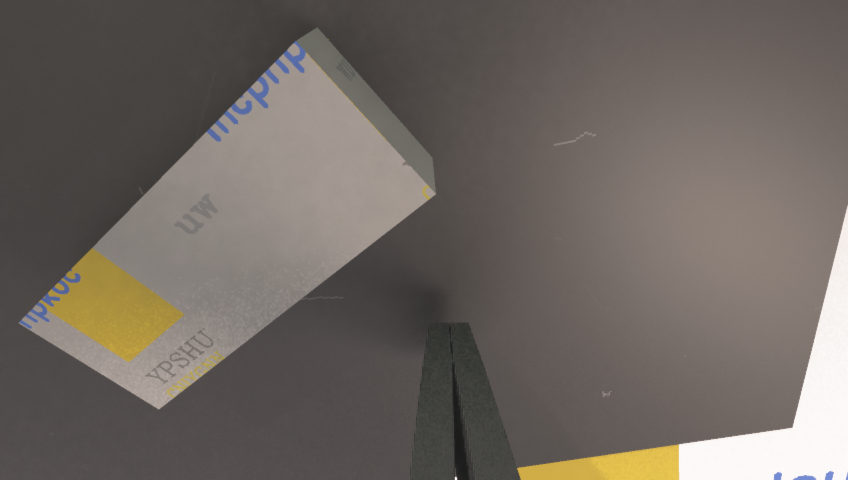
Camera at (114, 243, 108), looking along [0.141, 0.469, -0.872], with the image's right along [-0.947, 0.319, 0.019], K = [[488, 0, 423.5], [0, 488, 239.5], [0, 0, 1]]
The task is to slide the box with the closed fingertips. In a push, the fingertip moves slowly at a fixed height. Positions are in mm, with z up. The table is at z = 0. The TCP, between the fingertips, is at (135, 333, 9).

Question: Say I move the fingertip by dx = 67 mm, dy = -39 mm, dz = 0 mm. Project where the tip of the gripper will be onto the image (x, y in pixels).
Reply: (150, 312)

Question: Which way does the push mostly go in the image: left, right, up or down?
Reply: left

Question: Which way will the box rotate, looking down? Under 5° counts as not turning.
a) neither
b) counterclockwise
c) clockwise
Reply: c

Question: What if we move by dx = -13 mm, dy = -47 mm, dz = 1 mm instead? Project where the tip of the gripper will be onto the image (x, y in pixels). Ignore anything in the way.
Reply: (440, 188)

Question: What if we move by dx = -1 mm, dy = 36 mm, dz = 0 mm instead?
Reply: (484, 437)
